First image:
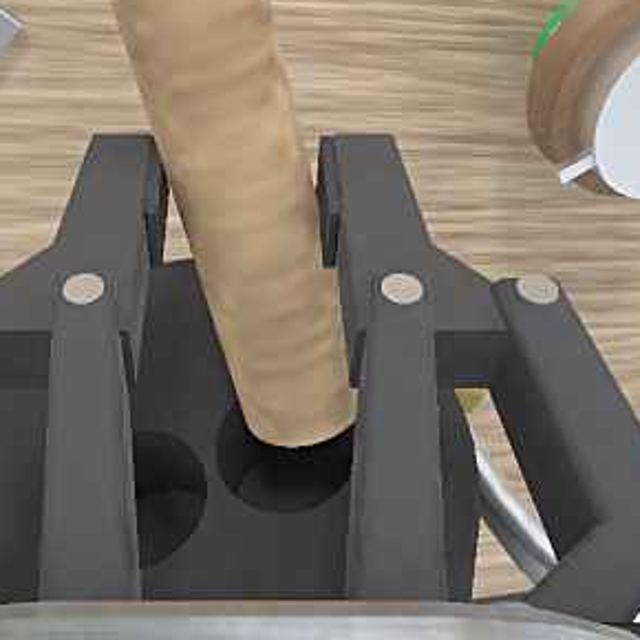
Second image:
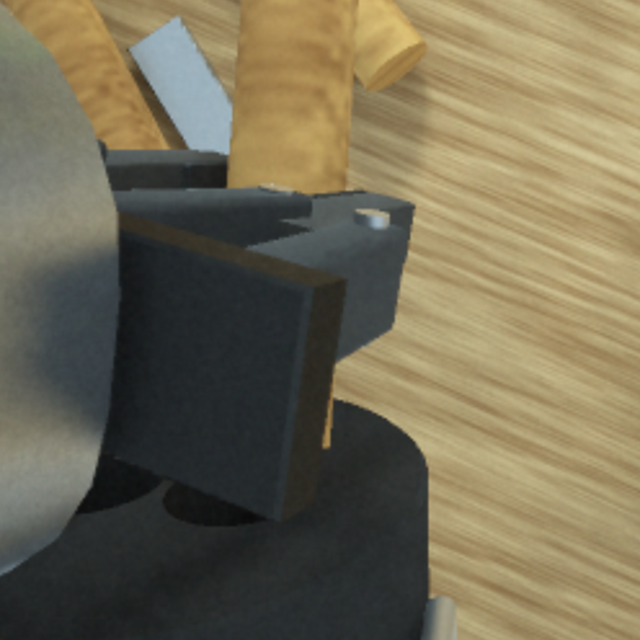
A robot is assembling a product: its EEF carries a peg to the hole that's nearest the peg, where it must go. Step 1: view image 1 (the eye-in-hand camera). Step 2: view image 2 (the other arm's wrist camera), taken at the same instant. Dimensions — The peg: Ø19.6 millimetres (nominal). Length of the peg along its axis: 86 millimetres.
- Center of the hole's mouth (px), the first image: (285, 443)
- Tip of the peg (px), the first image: (304, 403)
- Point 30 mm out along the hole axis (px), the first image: (262, 338)
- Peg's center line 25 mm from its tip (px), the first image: (267, 272)
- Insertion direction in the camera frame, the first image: [0.14, 0.69, 0.71]
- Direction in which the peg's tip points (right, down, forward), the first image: [0.25, 0.87, 0.42]
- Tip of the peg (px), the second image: (268, 445)
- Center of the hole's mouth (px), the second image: (240, 490)
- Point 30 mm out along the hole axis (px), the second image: (231, 316)
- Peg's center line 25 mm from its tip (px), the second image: (279, 293)
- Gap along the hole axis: 8 mm
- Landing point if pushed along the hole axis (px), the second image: (270, 488)
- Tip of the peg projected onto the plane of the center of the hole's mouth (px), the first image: (309, 427)
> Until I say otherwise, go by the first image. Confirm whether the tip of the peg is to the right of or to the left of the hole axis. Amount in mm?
4 mm right
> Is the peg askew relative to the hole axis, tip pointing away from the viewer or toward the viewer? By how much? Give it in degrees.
20° toward
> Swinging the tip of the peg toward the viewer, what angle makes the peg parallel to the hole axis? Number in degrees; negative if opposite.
-20
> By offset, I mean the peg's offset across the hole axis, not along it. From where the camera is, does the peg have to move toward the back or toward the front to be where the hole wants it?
front
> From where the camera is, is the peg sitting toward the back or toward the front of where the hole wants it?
back
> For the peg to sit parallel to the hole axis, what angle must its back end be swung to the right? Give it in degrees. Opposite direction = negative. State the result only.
4
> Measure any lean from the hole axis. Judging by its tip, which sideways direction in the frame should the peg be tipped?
Left
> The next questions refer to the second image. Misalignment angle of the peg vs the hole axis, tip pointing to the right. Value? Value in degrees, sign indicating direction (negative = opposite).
-7
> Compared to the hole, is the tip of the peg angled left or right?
Left.
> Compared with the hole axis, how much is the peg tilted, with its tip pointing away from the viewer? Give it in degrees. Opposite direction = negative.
-19
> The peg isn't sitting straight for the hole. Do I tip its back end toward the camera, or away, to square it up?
Toward
